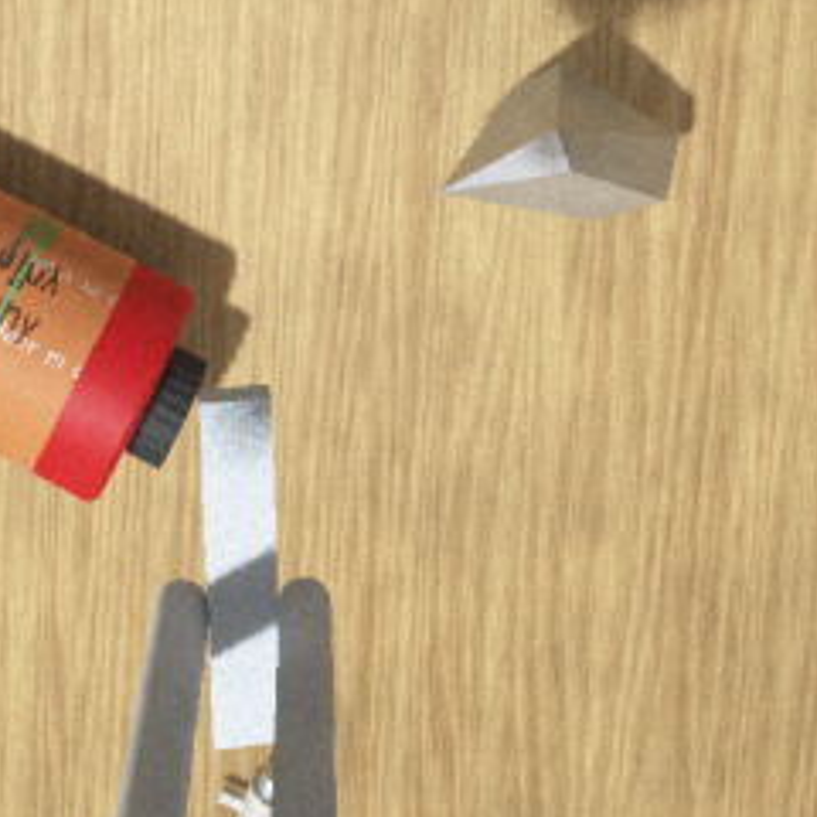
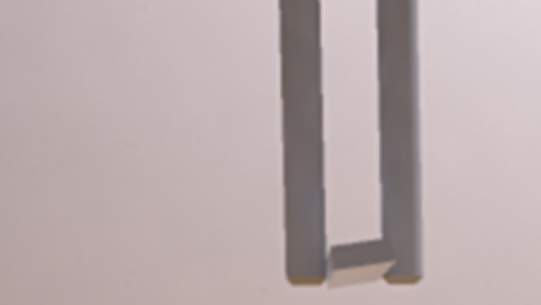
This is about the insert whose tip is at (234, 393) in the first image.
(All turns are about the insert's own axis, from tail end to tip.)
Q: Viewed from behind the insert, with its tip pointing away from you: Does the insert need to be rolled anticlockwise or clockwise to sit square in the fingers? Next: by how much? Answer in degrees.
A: 8° anticlockwise

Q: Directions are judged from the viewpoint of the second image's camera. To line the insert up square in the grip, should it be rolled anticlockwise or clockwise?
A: clockwise

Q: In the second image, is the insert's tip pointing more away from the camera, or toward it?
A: toward
